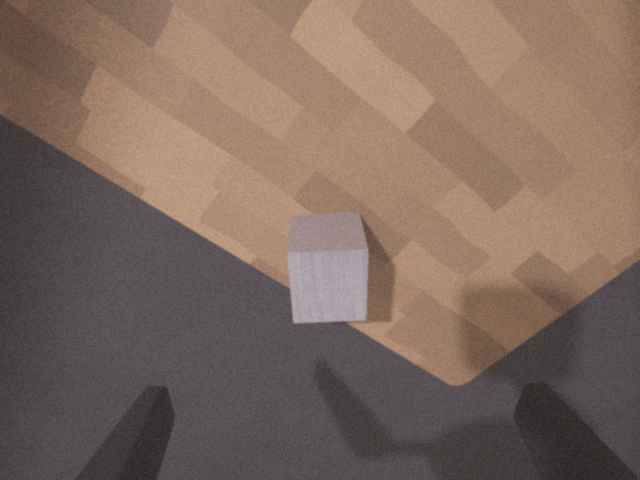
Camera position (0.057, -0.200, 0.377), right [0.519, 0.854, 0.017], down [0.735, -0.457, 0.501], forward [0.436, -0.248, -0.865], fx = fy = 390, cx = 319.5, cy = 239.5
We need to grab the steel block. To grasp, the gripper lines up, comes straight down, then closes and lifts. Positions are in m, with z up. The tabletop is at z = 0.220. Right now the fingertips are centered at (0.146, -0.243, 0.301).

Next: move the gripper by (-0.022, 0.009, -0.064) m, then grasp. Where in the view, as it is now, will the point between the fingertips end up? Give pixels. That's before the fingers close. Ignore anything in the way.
(326, 227)

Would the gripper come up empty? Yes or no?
No
